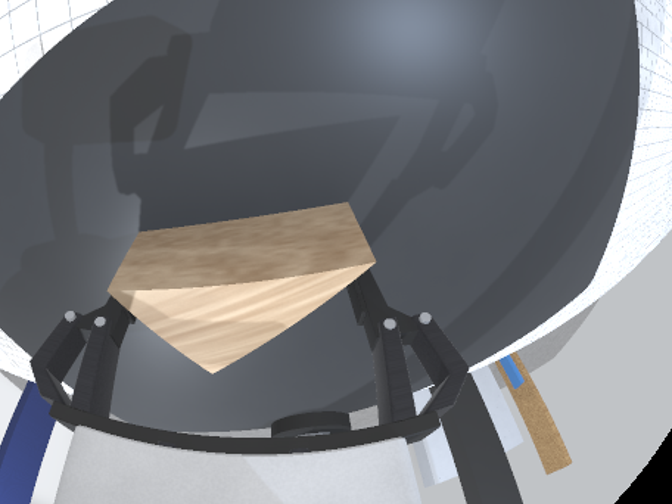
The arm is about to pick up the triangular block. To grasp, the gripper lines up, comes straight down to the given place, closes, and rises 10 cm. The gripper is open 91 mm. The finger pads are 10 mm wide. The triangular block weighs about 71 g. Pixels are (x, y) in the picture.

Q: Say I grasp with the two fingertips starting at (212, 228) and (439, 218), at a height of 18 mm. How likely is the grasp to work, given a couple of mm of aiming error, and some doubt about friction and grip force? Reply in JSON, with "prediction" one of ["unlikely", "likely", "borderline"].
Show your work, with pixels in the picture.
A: Way in: clear.
The fingers overlap it by 21 mm from their tips.
They meet a corner or a slope.
That's too steep for friction to hold.
Answer: {"prediction": "unlikely"}
